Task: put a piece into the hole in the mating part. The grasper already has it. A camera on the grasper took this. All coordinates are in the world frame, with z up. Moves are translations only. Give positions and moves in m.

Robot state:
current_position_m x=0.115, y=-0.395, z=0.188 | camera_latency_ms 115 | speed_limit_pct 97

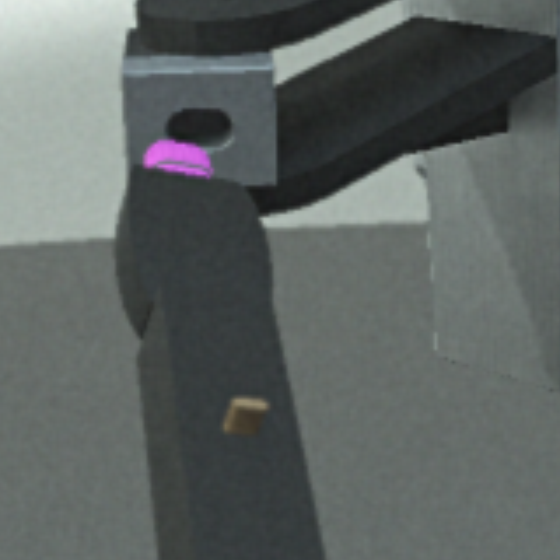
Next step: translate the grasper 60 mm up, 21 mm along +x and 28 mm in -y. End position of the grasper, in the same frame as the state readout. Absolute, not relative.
x=0.136, y=-0.423, z=0.248
